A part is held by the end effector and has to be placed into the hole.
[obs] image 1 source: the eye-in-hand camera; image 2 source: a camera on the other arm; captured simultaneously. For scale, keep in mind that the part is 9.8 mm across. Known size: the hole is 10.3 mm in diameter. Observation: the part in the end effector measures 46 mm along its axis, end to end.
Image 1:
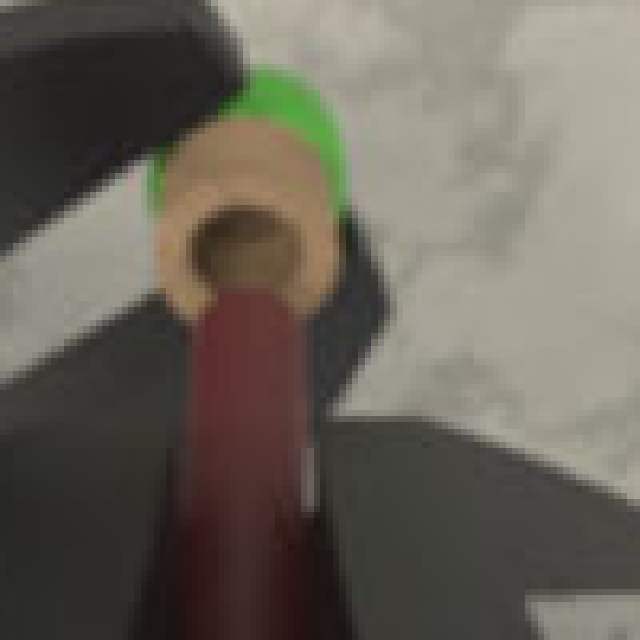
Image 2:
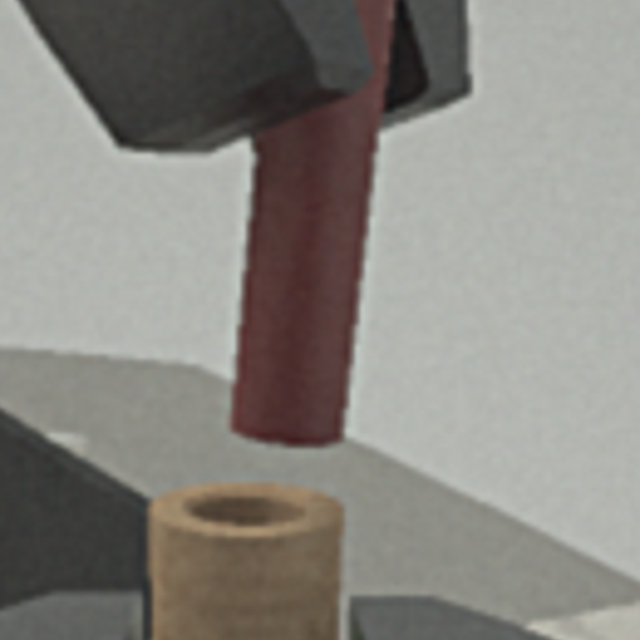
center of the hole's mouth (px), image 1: [245, 258]
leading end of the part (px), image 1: [248, 332]
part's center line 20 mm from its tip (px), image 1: [245, 485]
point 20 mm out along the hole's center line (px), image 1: [243, 378]
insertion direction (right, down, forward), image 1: [-0.03, -0.59, 0.81]
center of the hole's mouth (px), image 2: [247, 506]
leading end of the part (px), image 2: [286, 430]
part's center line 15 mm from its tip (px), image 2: [305, 253]
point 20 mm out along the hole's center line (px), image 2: [251, 275]
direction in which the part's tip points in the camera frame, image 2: [-0.10, 0.91, 0.39]
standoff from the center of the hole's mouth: 7.2 mm
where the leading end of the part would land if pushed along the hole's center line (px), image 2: [284, 512]
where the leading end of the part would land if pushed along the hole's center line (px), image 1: [249, 291]
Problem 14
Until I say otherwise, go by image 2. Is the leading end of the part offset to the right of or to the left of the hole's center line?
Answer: right
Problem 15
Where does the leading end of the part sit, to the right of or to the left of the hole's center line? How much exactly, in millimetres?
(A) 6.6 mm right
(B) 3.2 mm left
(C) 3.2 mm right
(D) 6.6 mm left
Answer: C
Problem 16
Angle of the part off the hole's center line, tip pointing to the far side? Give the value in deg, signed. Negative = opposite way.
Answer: 3
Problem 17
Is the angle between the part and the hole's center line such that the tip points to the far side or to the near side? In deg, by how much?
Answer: 3 degrees to the far side
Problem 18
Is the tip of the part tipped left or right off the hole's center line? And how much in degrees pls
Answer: 4 degrees left
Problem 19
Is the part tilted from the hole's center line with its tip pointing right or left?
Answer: left
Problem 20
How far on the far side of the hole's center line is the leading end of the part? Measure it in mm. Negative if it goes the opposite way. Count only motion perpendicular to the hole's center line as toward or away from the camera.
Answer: -1.6
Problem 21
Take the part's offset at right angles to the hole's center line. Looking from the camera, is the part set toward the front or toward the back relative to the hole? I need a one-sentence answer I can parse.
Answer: It is set toward the front.
